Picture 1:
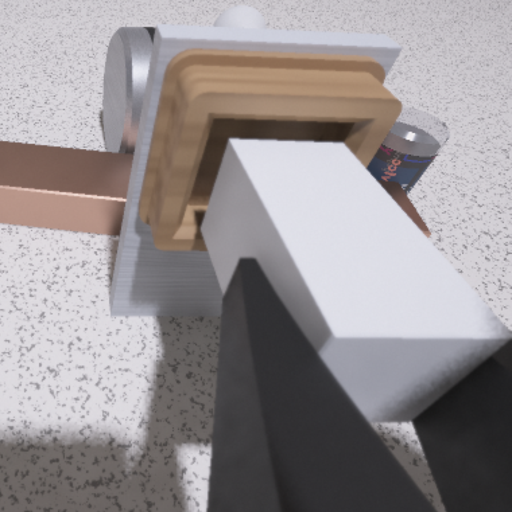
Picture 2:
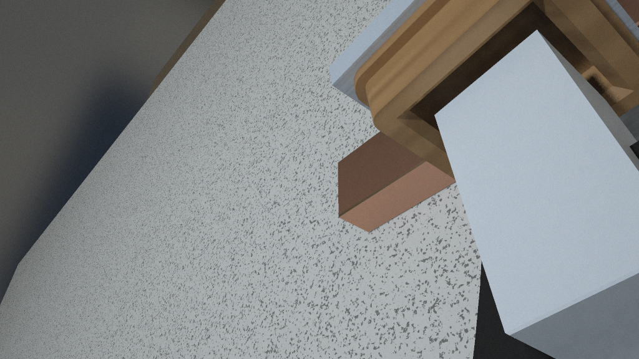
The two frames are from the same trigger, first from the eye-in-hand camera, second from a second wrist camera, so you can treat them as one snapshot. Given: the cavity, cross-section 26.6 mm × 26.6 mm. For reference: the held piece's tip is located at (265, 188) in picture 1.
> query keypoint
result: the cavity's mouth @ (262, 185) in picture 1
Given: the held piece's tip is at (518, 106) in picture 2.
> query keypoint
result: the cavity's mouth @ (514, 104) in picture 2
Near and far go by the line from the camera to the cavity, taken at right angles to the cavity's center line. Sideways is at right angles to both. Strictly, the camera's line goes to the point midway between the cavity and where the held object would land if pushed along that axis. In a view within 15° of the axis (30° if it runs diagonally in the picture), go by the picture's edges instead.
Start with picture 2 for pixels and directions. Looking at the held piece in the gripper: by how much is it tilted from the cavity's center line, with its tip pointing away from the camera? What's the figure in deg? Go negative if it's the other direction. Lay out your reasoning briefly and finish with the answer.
If it were straight, the held piece would be seen about 44° from end-on
It's seen about 42° from end-on
Its back end leans 44 - 42 = 2° nearer to the camera, so its tip points further from the camera
Final answer: +2
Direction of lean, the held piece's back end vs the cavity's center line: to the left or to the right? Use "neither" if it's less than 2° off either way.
neither
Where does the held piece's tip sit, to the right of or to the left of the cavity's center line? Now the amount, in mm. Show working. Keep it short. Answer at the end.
Tip at (518, 106), cavity at (514, 104)
Gap along the axis ≈ 0.8 mm
Pushed straight in, it lands at (517, 103)
Its miss has a component of 2.5 px to the right
Scale that way ≈ 5.99 px/mm
Offset = 2.5 / 5.99 = 0.4 mm
Final answer: Right, 0.4 mm
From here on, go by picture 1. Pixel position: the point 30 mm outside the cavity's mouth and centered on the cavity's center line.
(324, 305)
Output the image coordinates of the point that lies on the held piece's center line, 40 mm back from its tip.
(363, 361)
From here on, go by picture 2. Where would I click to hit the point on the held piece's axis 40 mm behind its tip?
(622, 298)
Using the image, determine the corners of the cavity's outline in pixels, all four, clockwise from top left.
(411, 117), (537, 7), (618, 92), (497, 177)
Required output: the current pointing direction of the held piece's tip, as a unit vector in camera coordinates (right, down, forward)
[-0.03, -0.69, 0.72]
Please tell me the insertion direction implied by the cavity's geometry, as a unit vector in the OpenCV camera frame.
[-0.08, -0.71, 0.70]
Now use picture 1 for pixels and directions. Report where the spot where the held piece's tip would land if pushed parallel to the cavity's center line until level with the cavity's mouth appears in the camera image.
(264, 185)
